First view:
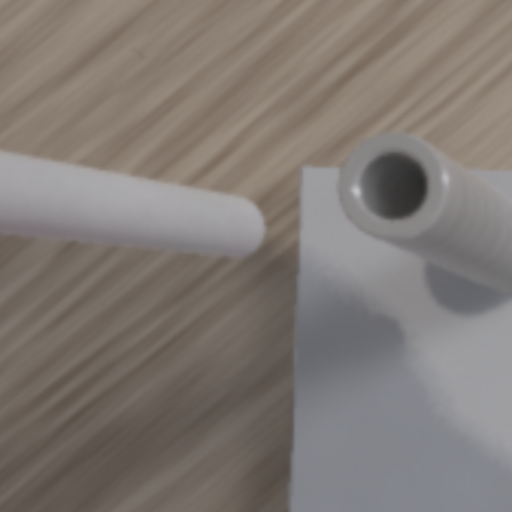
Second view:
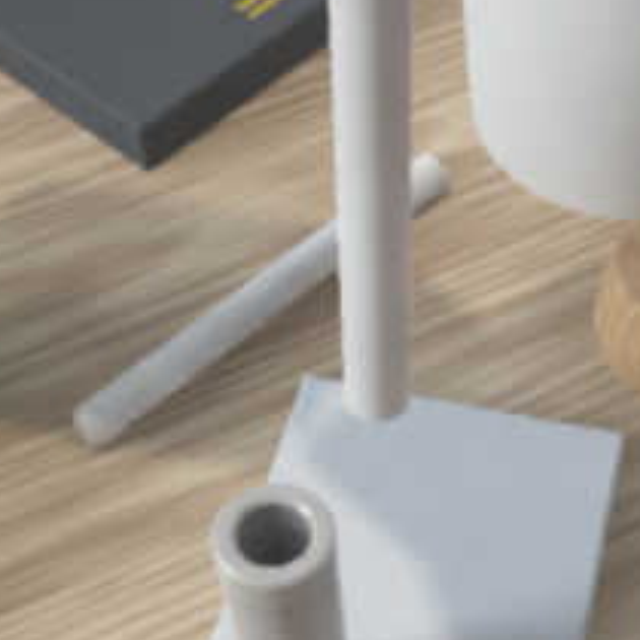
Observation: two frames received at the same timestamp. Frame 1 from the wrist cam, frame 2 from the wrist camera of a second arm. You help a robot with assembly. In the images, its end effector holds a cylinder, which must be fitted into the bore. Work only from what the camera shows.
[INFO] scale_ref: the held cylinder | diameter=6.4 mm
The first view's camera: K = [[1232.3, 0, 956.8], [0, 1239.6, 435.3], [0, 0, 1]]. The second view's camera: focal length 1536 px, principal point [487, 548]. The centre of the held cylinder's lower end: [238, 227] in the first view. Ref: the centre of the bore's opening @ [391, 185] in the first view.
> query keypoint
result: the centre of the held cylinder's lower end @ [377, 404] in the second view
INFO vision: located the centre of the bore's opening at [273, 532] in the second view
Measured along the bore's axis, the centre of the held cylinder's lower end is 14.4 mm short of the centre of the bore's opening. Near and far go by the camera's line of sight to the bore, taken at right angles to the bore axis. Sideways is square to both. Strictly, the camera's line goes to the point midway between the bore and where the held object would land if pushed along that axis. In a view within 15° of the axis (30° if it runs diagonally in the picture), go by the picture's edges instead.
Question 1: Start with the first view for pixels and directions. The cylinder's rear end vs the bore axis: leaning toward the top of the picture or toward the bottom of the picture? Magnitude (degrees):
down, 6 degrees
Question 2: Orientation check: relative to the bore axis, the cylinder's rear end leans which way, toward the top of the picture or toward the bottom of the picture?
down
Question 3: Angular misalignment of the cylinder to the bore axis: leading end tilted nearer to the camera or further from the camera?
further
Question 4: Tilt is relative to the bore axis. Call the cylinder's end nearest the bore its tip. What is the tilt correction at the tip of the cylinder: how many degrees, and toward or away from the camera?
3° toward the camera
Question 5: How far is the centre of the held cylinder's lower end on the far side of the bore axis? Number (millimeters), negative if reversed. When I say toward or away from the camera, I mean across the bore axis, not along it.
5.7
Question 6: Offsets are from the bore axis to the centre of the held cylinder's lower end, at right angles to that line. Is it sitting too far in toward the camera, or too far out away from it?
Too far out away from it
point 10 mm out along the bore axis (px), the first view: [352, 163]
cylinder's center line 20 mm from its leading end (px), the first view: [116, 209]
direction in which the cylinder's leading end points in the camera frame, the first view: [-0.03, -0.09, 1.00]
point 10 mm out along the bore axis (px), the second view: [264, 477]
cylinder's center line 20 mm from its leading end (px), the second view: [375, 247]
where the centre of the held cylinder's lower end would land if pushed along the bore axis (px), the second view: [382, 487]
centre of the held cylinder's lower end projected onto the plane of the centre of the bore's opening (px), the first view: [307, 252]
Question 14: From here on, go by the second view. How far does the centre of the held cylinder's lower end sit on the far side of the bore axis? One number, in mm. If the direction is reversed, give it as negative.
4.3
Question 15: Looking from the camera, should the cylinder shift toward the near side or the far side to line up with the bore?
Near side
